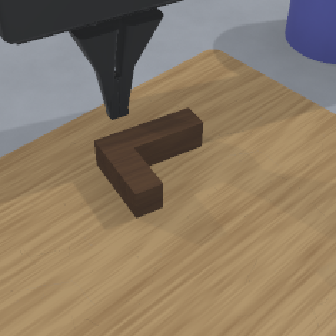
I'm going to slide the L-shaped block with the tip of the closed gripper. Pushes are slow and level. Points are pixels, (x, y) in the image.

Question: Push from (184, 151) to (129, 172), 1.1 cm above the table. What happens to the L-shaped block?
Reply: It slides, and turns clockwise by about 10° (seen from above).
